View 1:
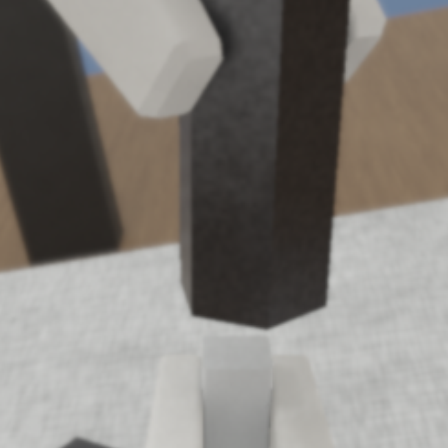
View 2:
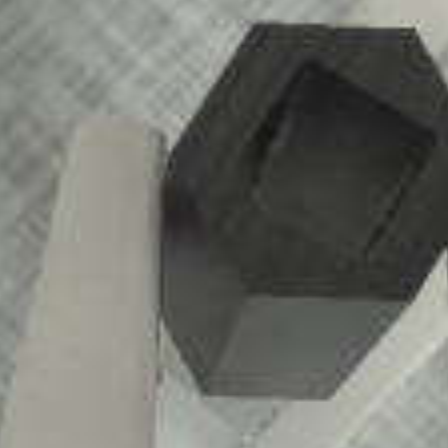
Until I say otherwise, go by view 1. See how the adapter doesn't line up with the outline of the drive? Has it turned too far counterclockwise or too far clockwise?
counterclockwise
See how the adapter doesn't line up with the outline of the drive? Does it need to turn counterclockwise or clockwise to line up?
clockwise
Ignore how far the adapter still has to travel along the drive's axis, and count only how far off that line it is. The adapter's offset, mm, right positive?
2 mm
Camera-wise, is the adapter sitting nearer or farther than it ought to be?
nearer
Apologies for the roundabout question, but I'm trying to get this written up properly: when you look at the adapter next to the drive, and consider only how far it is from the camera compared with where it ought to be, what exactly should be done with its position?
Move it farther from the camera
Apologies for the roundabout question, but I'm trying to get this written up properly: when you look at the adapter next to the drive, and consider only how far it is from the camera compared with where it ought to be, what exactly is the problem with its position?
It's too close to the camera
